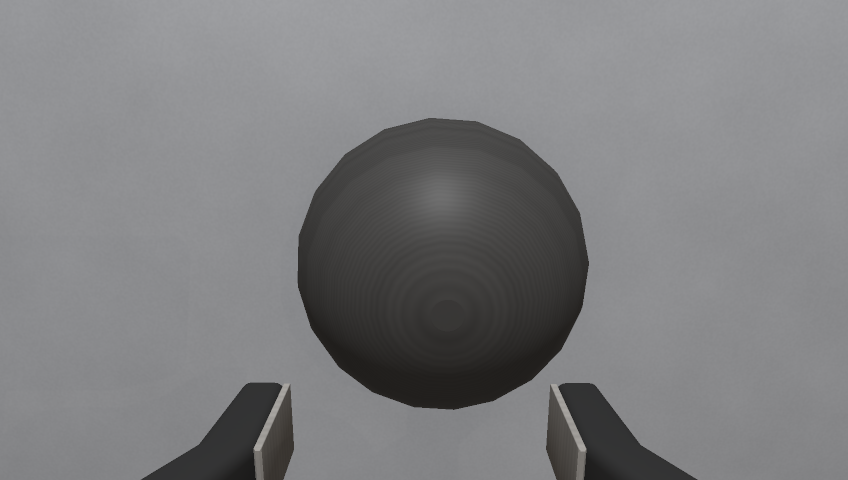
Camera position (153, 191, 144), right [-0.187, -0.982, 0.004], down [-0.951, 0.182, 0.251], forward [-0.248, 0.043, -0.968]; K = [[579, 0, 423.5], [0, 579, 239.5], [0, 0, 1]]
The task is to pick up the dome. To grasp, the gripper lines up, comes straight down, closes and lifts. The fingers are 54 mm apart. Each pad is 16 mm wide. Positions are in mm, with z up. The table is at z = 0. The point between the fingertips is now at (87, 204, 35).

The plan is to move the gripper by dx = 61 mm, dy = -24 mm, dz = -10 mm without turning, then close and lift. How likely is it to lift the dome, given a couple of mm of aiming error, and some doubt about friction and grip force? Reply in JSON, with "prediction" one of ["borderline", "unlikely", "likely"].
{"prediction": "unlikely"}

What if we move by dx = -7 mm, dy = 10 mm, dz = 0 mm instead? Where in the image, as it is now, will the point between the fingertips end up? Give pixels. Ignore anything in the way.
(381, 450)

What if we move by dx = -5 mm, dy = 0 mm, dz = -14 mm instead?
(424, 404)
